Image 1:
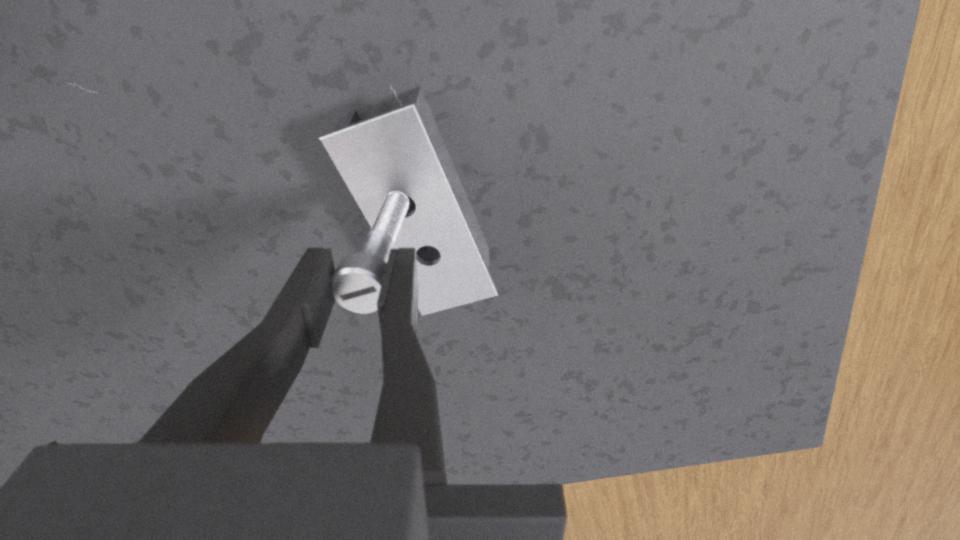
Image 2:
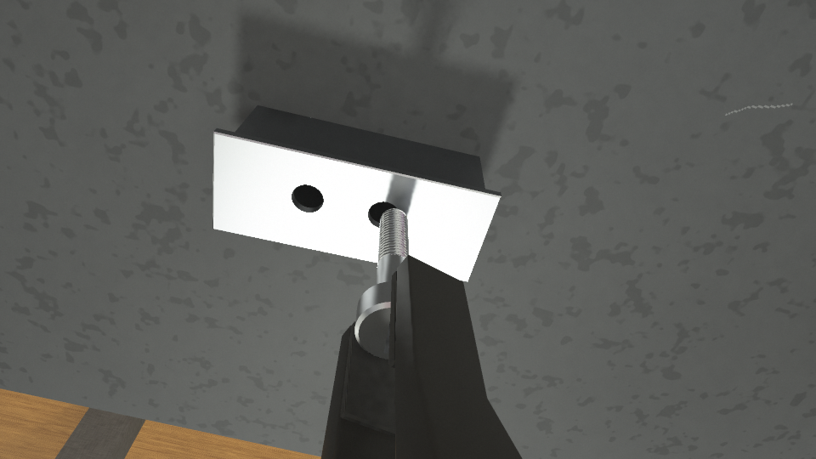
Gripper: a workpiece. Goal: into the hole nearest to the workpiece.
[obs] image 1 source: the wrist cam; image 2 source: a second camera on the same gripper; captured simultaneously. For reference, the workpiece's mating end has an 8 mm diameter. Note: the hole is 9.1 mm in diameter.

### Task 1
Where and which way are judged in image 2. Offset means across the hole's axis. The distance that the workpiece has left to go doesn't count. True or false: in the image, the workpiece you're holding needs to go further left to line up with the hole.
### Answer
True

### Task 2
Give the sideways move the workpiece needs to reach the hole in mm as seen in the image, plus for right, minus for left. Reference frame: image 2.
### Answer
-3.1 mm

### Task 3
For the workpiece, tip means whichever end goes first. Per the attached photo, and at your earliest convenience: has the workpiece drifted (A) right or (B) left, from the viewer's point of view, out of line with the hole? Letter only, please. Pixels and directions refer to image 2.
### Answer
A

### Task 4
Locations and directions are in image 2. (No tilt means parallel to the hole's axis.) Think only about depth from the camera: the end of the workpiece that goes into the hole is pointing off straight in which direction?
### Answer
Away from the camera

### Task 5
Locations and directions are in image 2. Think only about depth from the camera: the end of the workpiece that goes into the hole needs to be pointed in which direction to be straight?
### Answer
Toward the camera

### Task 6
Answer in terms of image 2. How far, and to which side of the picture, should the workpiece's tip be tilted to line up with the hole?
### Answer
3.0° to the right

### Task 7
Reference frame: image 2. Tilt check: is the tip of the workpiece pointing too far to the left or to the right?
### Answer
left

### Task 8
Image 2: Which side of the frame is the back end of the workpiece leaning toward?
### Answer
Right
